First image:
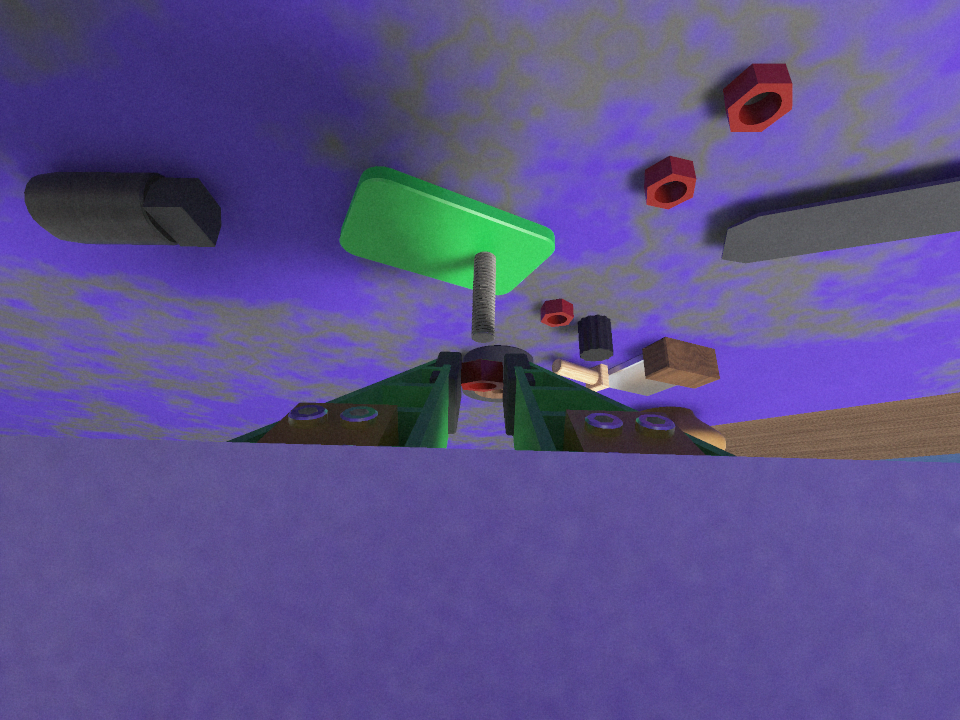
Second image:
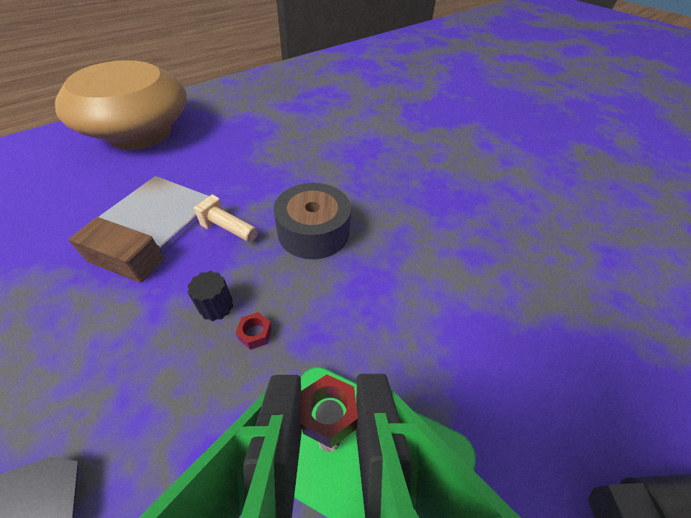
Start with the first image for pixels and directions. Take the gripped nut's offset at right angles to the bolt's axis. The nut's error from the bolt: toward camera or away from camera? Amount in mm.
Toward camera, 3.4 mm.
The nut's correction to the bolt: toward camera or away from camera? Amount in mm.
Away from camera, 3.4 mm.
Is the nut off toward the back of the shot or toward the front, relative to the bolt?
Toward the front
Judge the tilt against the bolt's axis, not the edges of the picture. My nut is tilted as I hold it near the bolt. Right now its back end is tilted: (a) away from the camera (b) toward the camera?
a
